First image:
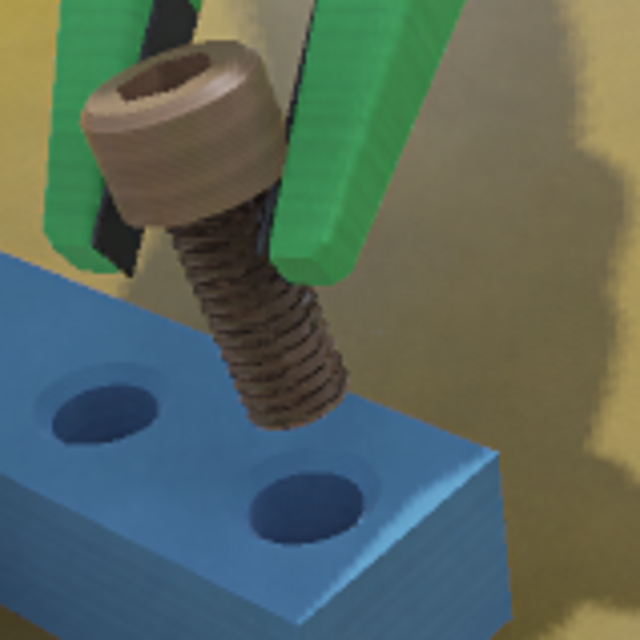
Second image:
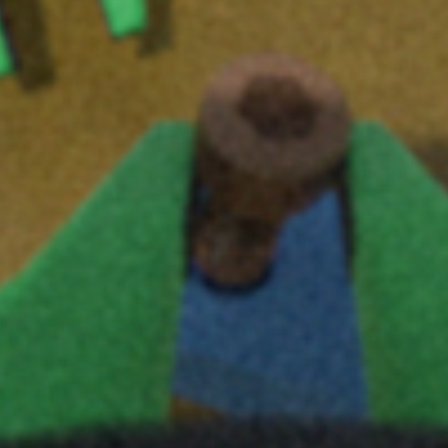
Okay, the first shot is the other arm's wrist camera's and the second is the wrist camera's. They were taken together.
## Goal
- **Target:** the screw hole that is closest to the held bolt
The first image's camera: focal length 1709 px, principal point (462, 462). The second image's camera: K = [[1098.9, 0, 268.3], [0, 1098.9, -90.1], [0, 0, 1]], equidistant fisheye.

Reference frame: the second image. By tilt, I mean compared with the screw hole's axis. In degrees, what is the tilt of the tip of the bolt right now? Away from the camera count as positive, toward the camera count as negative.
+3.1°

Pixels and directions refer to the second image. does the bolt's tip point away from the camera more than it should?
yes

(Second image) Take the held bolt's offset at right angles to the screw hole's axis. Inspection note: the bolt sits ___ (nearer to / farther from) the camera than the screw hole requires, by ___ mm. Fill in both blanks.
Nearer to, 3.9 mm

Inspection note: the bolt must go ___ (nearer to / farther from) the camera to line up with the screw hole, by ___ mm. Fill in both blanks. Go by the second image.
Farther from, 3.9 mm

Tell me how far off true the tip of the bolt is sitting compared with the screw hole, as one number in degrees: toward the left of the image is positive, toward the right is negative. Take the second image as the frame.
13.0°

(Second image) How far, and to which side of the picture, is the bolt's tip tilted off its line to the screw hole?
13.0° to the left

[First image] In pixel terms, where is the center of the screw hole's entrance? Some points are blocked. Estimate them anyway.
(303, 494)

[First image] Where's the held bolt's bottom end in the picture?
(300, 401)

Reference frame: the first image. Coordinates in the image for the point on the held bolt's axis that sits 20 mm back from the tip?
(232, 239)

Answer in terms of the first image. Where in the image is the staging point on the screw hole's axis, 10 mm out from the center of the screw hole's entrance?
(290, 420)

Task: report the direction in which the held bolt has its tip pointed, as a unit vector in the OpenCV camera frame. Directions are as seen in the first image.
[0.29, 0.80, 0.52]

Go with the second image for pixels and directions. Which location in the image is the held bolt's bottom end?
(231, 249)

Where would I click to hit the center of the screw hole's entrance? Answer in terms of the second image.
(233, 256)

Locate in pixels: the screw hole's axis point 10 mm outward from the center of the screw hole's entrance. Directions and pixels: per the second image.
(228, 225)

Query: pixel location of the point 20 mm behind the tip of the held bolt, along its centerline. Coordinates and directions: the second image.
(254, 182)

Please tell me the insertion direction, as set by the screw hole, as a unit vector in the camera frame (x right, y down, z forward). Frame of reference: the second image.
[0.06, 0.71, 0.70]

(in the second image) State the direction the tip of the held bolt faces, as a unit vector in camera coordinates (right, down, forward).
[-0.18, 0.70, 0.70]

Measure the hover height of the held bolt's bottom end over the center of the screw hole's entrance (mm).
9.7

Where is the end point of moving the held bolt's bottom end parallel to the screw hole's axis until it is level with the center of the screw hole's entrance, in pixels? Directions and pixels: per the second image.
(236, 278)

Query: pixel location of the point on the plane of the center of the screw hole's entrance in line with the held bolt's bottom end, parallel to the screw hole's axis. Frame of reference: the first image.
(312, 471)

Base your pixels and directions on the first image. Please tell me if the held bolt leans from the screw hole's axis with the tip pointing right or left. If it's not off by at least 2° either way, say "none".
right

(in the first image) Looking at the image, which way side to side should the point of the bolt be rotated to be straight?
Left
